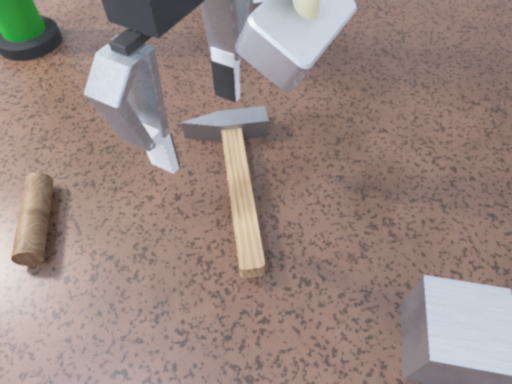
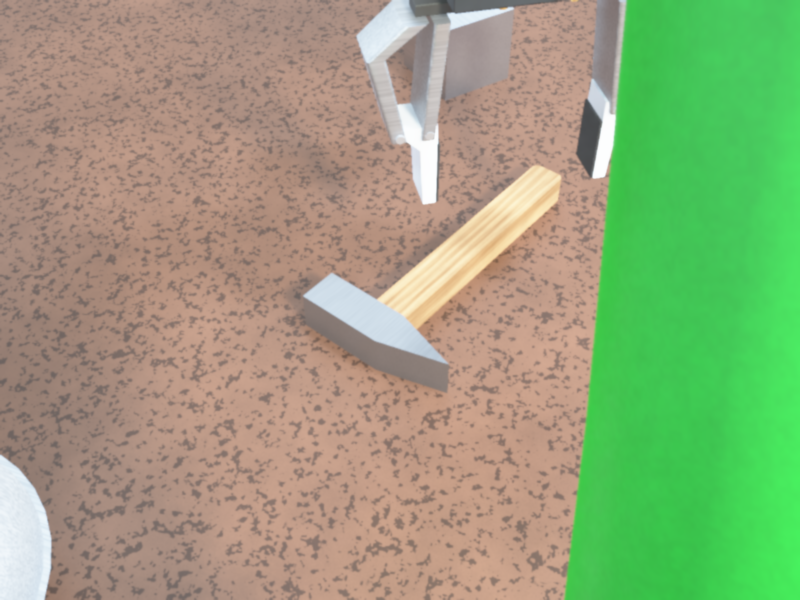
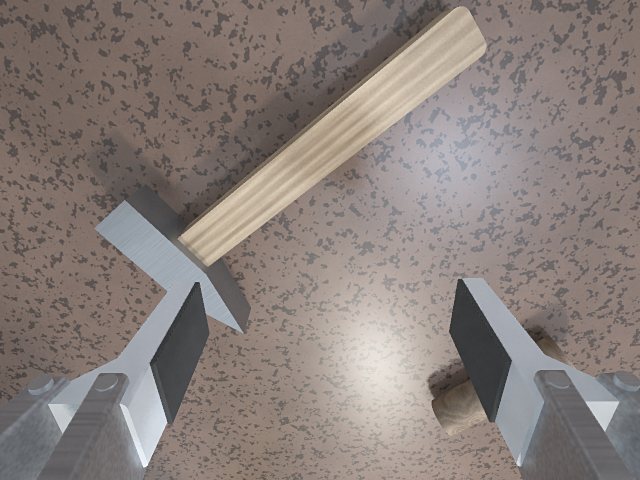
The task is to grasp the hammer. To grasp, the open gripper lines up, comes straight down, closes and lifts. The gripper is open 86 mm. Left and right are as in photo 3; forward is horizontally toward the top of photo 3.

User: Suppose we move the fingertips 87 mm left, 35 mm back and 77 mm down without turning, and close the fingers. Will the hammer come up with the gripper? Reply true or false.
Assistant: true
